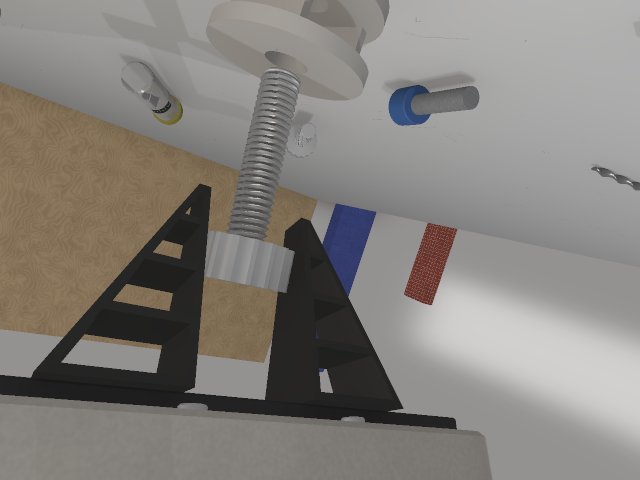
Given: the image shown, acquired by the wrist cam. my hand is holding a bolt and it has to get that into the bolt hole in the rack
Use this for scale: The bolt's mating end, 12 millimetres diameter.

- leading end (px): (281, 77)
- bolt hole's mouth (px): (286, 62)
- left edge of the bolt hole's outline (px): (264, 53)
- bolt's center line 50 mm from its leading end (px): (244, 241)
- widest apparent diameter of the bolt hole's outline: 46 px
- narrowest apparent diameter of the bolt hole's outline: 15 px
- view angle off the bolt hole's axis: 72 deg
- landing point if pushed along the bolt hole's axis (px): (286, 64)
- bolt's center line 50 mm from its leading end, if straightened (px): (229, 237)
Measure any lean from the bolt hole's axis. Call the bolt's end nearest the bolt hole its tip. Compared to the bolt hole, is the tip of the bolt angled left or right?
Left.
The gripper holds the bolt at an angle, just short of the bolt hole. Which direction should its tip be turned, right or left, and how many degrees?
Right, 5 degrees
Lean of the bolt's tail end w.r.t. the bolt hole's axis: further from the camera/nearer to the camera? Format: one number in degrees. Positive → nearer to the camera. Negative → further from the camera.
11
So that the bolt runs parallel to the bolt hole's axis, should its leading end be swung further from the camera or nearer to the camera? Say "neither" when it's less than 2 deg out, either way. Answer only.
nearer
